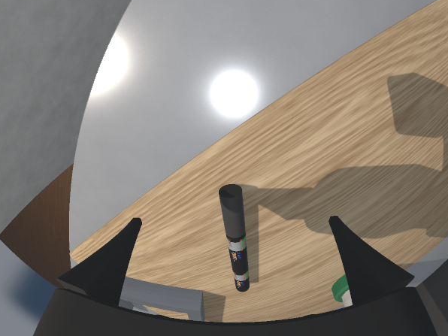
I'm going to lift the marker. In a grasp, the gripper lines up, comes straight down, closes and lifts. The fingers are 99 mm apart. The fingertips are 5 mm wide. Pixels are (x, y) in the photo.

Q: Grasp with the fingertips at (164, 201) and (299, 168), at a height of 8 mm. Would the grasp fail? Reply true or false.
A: true
